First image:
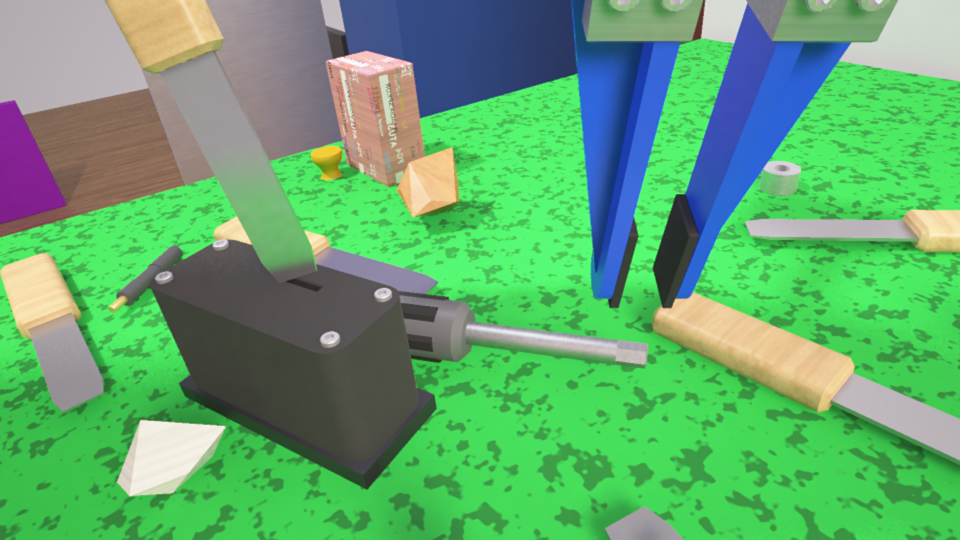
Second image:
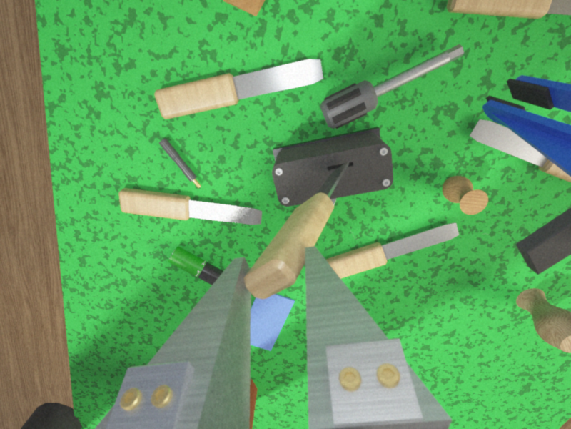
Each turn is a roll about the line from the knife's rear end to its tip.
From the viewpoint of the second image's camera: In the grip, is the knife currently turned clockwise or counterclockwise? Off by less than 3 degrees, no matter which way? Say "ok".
counterclockwise

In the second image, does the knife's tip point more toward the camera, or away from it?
away

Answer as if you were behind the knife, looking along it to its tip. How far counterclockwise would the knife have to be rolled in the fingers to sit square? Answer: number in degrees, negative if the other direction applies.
-30

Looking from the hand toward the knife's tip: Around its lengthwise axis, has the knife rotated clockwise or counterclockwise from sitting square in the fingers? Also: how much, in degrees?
30 degrees counterclockwise

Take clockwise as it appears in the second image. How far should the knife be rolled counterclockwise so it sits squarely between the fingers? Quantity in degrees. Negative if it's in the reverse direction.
-30
